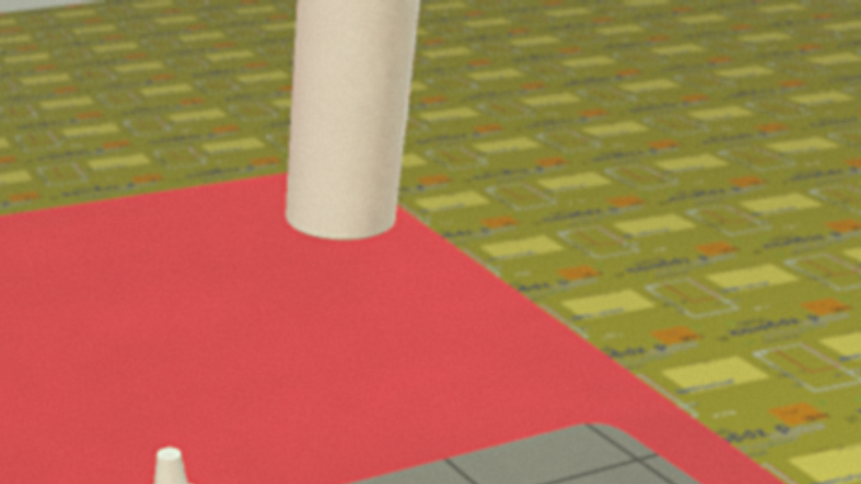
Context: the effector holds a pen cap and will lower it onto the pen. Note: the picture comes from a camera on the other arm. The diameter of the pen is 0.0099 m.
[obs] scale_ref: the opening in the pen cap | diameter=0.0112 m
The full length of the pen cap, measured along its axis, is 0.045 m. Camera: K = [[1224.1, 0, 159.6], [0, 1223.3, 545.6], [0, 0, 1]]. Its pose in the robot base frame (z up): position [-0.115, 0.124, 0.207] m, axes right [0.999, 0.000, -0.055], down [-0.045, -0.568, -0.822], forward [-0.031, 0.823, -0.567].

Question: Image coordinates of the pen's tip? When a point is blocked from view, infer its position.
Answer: (168, 453)

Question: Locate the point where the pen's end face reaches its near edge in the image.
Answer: (168, 459)

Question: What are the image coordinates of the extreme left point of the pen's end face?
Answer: (157, 454)

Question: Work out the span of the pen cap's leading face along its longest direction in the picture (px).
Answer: 108

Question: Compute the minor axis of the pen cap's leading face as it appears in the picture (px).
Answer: 42

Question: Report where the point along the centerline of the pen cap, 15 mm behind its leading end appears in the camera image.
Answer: (349, 104)

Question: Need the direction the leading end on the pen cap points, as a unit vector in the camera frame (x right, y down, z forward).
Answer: [0.01, 0.80, 0.60]

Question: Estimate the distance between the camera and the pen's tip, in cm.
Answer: 15.8 cm

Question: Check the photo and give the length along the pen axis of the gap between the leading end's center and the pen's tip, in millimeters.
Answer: 22

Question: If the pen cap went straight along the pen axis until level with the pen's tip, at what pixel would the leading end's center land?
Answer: (335, 371)

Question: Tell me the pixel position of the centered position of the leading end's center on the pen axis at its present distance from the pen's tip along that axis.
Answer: (159, 291)

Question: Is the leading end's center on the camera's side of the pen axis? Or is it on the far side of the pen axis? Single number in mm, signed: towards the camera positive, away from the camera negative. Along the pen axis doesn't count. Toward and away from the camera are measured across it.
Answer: -22

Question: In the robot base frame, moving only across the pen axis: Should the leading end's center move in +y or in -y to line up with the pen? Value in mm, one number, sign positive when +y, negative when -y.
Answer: -21

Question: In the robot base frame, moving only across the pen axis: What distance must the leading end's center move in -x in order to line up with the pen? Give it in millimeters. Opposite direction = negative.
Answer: 24

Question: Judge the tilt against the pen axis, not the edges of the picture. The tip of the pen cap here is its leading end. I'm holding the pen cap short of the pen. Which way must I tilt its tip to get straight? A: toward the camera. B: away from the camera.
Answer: A

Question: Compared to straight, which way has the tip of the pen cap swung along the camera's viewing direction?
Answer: Away from the camera

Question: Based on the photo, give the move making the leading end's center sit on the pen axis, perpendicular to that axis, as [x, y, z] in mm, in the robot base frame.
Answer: [-23.9, -21.0, 0.0]

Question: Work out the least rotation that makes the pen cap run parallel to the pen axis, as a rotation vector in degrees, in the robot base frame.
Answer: [-3, -3, 0]

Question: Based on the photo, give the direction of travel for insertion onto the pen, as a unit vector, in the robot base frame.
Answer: [0.00, 0.00, -1.00]

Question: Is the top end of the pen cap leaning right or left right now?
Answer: Right

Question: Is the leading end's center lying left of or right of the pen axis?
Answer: right
